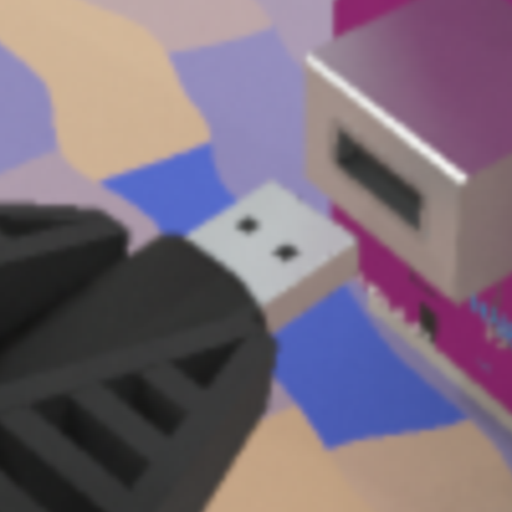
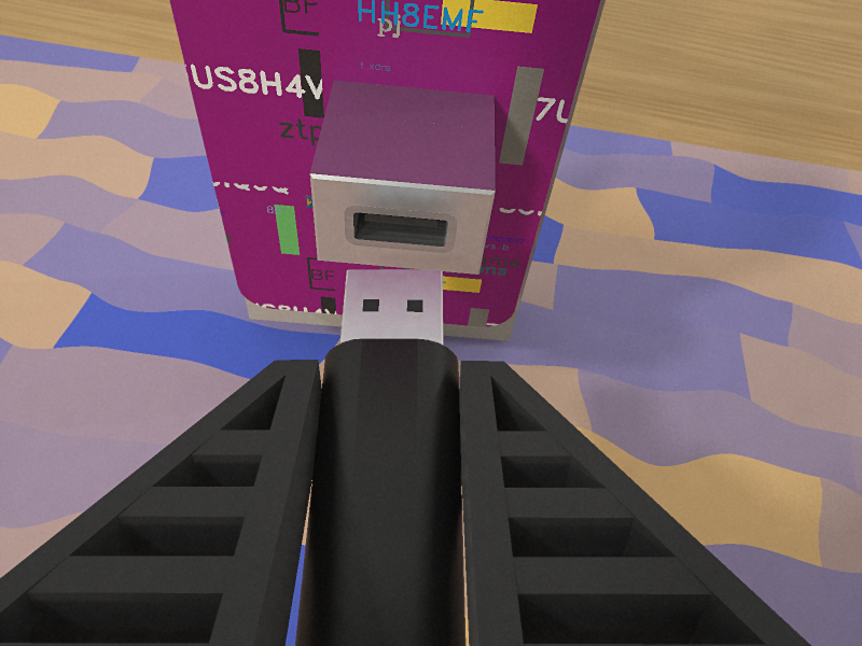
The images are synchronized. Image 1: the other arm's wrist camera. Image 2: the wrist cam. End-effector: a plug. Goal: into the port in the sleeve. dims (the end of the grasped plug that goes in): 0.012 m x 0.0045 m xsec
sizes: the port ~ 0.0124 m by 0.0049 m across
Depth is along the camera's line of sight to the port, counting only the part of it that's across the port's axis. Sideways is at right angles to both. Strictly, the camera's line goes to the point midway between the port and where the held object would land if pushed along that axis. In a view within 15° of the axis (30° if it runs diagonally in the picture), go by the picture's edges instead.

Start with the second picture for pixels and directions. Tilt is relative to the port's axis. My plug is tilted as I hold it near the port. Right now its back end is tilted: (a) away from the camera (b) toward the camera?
a

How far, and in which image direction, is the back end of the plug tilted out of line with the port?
3° to the right

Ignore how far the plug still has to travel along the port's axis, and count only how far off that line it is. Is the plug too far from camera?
Yes

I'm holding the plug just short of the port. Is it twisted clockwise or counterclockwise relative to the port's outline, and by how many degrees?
Counterclockwise, 4 degrees.

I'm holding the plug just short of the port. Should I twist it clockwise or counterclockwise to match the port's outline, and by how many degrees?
Clockwise, 4 degrees.

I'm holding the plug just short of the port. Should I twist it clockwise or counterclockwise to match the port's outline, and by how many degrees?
Clockwise, 4 degrees.
